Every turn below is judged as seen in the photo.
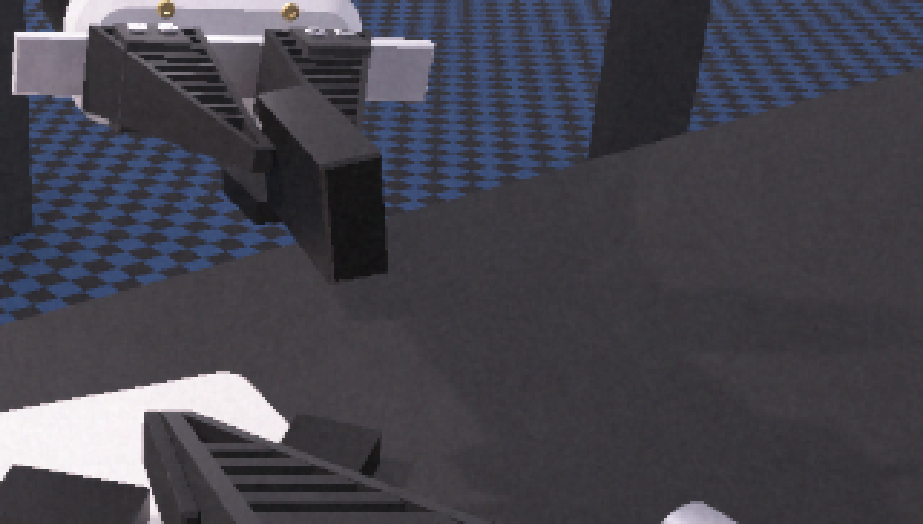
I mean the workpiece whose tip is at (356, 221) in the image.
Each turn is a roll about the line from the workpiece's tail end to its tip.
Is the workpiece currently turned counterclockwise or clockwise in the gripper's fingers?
counterclockwise
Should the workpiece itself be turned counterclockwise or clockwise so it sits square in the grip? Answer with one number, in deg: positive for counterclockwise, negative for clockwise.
-14
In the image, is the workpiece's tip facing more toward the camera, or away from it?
toward
